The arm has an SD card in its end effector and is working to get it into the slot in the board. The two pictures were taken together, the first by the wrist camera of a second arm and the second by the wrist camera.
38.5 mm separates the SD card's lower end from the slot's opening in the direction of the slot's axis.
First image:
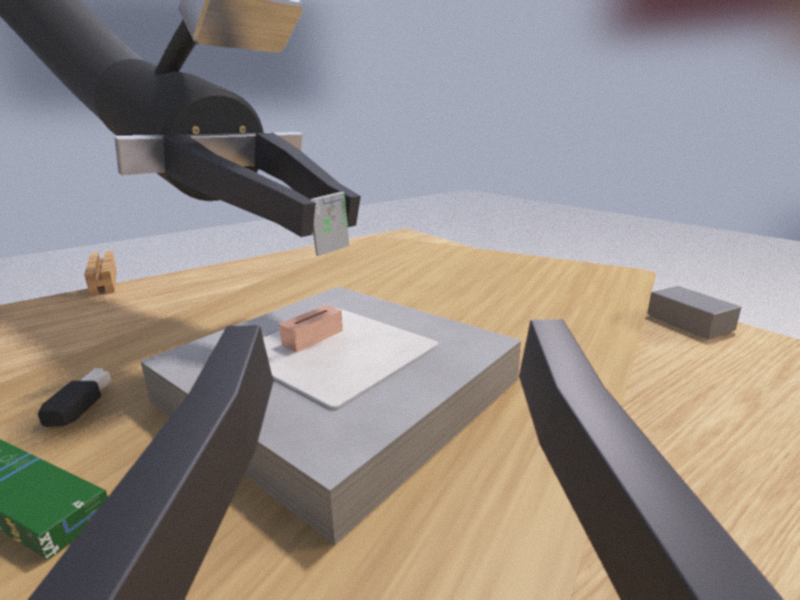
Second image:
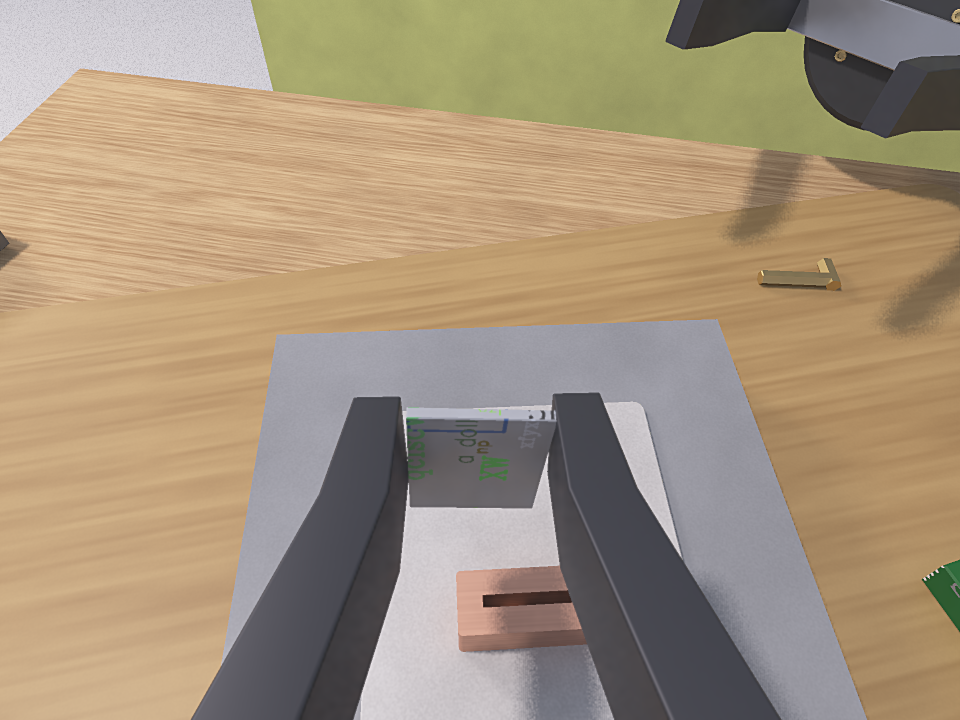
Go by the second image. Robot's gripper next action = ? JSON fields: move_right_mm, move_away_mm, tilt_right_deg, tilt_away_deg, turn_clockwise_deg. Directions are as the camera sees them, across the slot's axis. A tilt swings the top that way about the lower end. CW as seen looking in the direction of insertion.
{"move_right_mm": 16.1, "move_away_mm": -3.6, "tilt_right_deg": -3, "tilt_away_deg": -1, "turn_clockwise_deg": -2}
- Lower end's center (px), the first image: (333,250)
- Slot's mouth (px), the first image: (311,316)
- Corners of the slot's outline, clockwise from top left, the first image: (293,323), (325,309), (328,311), (296,324)
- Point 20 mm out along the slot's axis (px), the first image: (308,285)
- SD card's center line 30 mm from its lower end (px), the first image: (327,199)
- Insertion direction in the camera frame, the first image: [0.02, 0.93, 0.36]
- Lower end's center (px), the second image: (471,503)
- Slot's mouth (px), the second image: (534,598)
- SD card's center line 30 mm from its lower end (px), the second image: (481,420)
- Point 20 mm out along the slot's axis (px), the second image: (542,567)
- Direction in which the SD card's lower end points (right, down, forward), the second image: [-0.06, 0.62, 0.78]
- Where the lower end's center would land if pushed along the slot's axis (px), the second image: (470,573)
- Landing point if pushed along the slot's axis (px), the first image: (337,311)
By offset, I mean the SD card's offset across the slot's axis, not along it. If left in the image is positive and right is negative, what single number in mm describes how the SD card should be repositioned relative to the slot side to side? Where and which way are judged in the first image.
+15.9 mm
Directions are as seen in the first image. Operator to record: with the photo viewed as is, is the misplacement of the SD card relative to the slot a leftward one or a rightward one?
Rightward
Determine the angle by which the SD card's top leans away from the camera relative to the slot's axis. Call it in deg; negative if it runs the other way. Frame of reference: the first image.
-2
